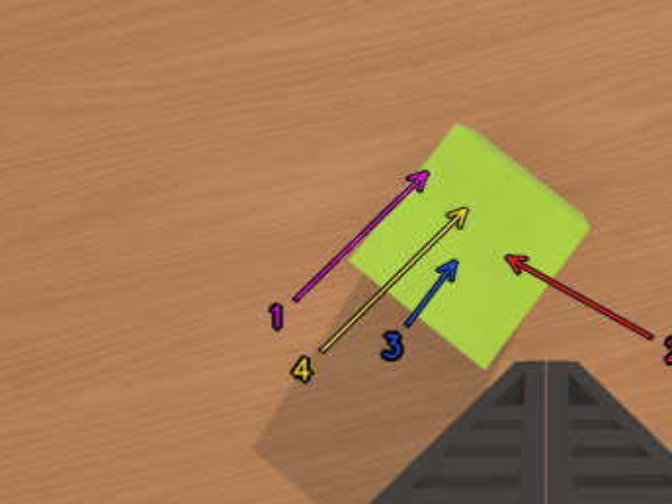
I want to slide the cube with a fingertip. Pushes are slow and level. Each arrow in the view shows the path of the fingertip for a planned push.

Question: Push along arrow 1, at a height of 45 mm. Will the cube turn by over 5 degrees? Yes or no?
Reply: Yes
